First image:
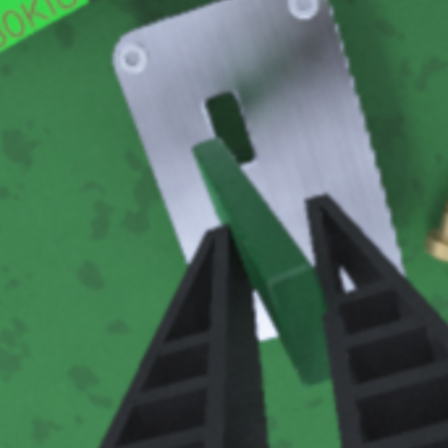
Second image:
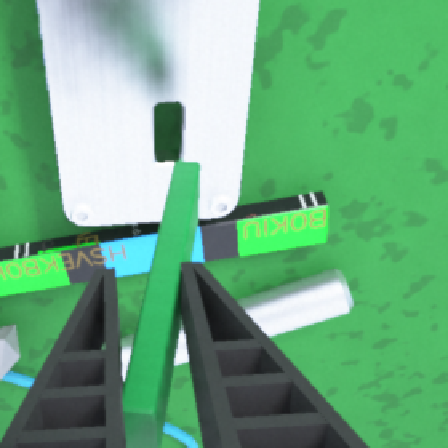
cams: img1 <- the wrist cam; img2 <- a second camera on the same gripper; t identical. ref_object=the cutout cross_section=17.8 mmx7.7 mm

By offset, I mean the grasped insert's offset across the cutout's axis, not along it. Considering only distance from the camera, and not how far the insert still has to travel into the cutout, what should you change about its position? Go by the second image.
Move it farther from the camera
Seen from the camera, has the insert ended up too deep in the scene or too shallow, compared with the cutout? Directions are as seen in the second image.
Too shallow
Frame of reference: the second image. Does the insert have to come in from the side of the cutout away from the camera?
No
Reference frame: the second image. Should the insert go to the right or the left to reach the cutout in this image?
The left
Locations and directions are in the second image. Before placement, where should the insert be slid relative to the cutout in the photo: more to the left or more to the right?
It should be slid more to the left.
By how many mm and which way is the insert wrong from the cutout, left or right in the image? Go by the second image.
2.1 mm right
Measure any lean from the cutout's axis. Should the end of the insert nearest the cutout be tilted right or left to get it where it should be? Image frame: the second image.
left
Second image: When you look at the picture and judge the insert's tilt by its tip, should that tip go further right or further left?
The tip should go further left.
